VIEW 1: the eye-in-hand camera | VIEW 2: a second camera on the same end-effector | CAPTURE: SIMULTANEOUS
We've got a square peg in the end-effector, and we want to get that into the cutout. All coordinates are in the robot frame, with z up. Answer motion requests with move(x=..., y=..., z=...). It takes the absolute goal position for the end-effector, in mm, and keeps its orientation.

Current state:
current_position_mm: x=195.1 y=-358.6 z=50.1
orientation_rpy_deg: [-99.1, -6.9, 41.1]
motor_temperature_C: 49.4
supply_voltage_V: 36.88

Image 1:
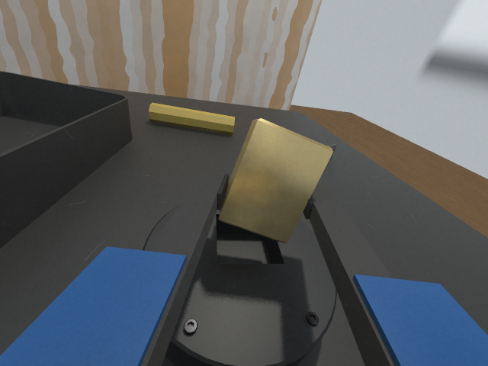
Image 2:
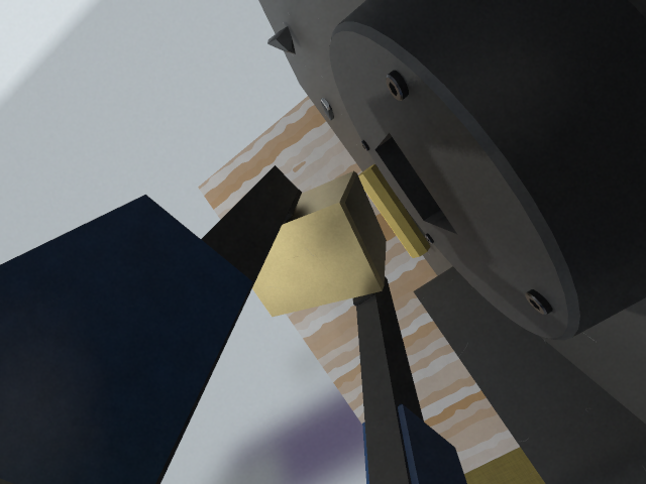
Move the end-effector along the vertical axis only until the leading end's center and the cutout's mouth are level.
move(x=195.1, y=-358.6, z=28.6)
